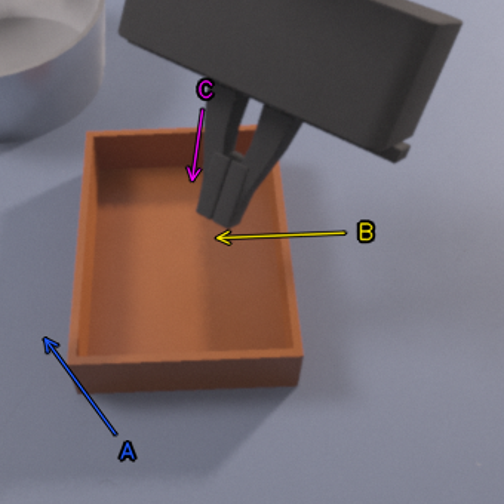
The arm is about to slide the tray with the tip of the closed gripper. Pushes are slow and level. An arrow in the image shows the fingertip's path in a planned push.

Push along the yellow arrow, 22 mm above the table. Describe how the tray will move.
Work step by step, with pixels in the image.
The push goes from (344, 233) to (217, 237).
In the image, it goes mostly left.
The center of mass is at (184, 254). Projected to the push's height, it's at (183, 241).
The push's line passes through the center of mass.
Pushing left, through the center of mass, slides it with almost no turn.
Answer: It slides along with almost no turn.
